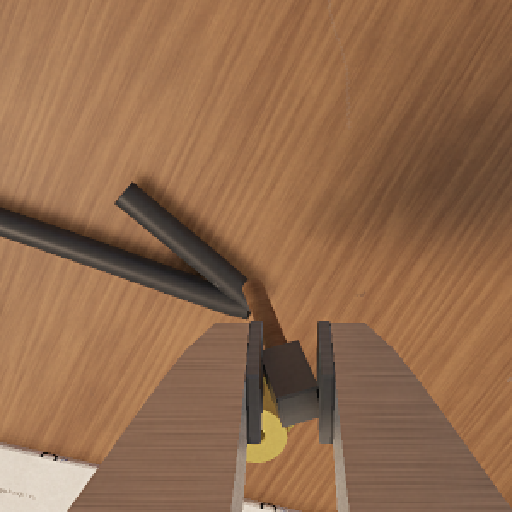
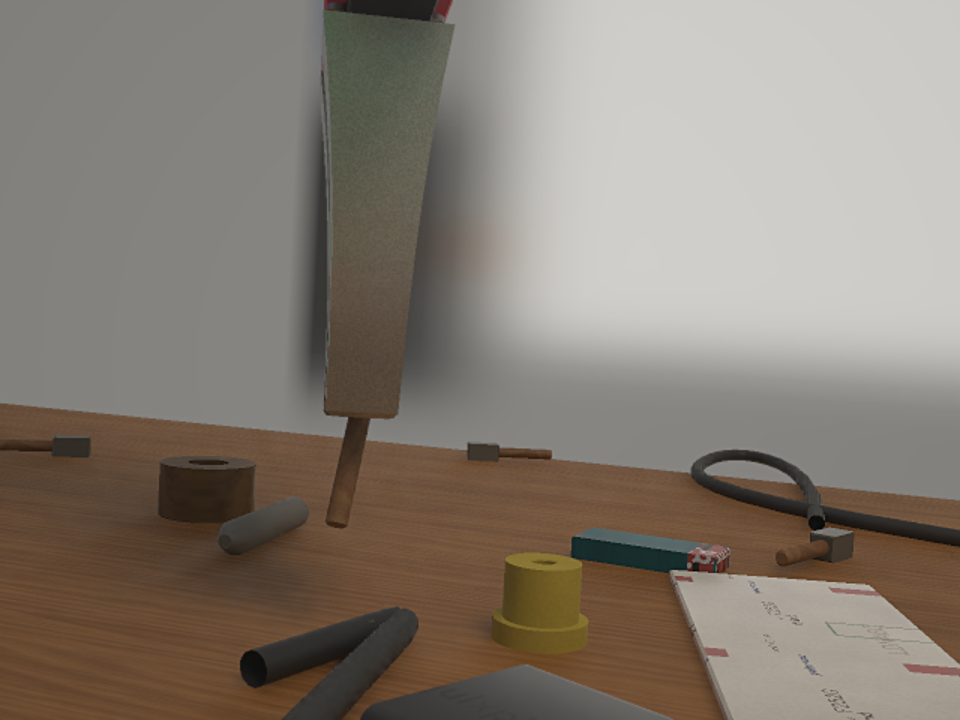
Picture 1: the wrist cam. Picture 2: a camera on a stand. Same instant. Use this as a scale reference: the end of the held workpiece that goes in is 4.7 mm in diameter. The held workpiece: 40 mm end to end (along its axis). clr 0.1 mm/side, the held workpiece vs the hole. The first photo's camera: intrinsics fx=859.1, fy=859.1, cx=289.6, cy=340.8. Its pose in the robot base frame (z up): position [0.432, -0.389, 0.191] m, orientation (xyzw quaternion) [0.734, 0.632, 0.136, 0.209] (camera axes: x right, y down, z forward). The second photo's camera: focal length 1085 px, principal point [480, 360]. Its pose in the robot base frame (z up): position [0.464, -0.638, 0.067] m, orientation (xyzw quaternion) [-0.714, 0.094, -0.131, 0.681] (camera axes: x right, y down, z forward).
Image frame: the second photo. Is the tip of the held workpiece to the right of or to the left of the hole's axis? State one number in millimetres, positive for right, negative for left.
-43
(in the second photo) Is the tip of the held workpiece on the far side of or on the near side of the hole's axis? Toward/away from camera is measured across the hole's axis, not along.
near side
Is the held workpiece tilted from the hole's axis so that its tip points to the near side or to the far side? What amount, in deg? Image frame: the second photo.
near side, 20°
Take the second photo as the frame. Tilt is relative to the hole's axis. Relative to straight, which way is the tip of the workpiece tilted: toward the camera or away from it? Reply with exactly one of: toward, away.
toward
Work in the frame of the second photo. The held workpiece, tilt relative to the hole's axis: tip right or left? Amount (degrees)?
left, 7°
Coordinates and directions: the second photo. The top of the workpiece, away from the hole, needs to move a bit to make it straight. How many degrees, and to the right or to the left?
7° to the left
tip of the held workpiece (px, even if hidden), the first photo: [252, 285]
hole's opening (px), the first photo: [254, 435]
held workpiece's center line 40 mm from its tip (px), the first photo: [300, 408]
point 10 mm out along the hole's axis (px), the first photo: [250, 460]
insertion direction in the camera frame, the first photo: [0.06, -0.48, 0.88]
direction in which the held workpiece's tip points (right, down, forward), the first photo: [-0.25, -0.61, 0.75]
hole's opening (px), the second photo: [543, 561]
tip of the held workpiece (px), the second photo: [335, 526]
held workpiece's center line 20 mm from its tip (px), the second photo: [356, 433]
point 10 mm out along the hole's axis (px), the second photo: [546, 514]
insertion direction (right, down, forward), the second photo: [-0.06, 1.00, 0.04]
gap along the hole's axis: 6 mm
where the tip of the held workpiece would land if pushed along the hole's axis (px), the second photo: [334, 555]
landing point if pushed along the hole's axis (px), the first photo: [255, 274]
